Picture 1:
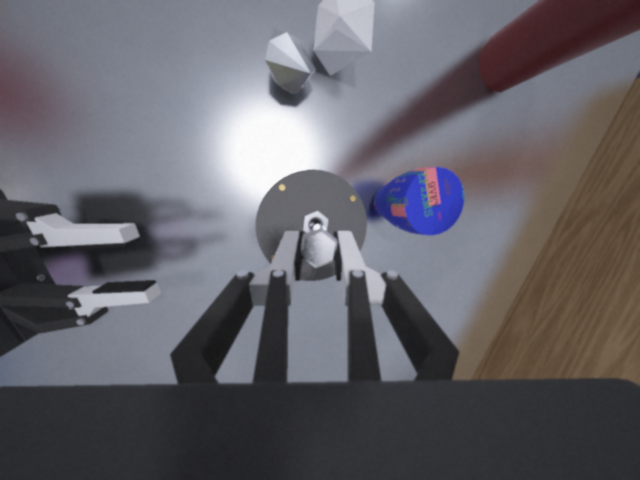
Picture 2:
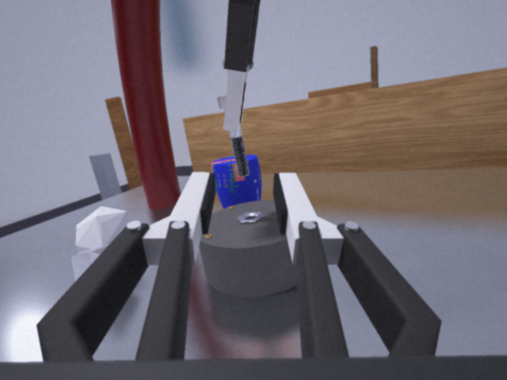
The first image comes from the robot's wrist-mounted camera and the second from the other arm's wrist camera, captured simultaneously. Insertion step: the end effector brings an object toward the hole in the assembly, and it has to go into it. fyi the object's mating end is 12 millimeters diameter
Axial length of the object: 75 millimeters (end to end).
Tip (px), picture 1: (318, 231)
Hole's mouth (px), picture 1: (315, 224)
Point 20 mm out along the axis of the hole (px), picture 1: (319, 226)
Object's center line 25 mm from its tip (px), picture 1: (318, 235)
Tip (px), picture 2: (243, 174)
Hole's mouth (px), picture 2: (250, 216)
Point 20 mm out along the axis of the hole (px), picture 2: (247, 198)
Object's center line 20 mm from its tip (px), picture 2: (239, 155)
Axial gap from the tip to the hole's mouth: 45.8 mm
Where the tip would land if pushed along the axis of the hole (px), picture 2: (250, 218)
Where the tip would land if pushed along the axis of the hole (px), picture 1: (311, 225)
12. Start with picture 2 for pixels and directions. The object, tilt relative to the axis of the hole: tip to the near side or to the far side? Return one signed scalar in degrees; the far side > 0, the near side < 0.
10
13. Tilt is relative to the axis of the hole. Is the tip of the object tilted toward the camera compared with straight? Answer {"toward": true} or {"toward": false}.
{"toward": false}
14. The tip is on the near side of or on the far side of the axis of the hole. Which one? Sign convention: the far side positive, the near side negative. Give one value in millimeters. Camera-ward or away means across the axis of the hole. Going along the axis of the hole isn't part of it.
-4.9
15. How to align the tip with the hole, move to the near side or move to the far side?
Far side
